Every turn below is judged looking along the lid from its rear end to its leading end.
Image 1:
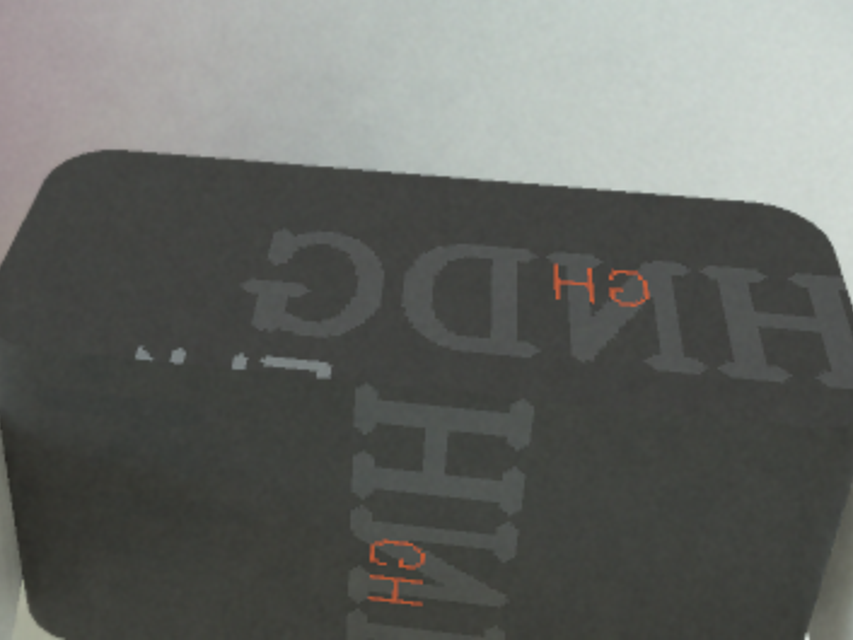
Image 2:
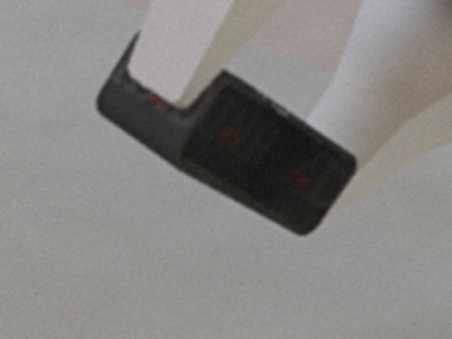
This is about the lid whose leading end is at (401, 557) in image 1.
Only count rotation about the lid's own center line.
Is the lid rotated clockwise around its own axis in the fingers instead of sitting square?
yes
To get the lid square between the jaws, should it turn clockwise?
no
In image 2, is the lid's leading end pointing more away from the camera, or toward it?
toward
